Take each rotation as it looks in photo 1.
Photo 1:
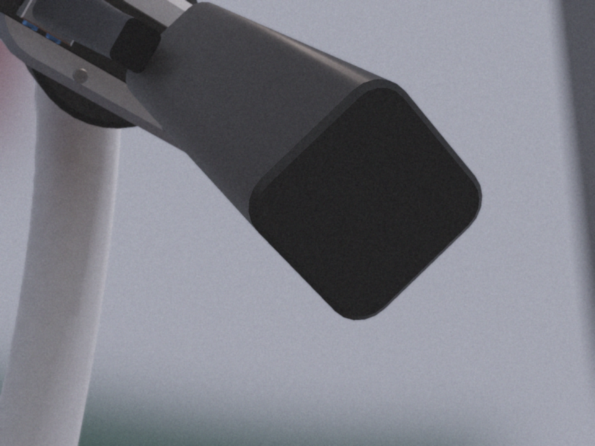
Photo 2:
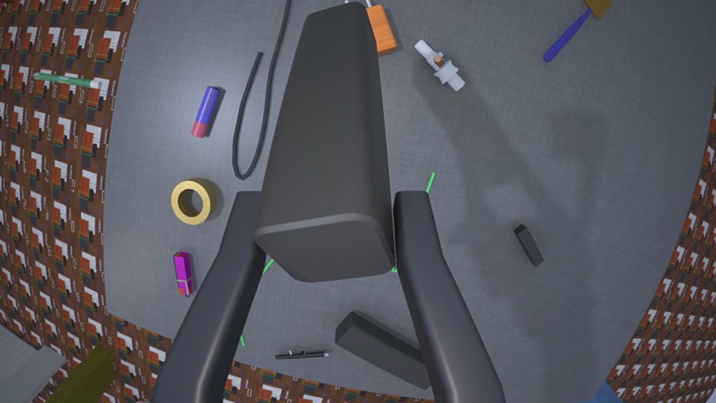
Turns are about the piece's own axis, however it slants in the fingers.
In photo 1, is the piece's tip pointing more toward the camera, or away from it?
Toward
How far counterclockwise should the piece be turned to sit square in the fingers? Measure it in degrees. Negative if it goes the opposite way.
16
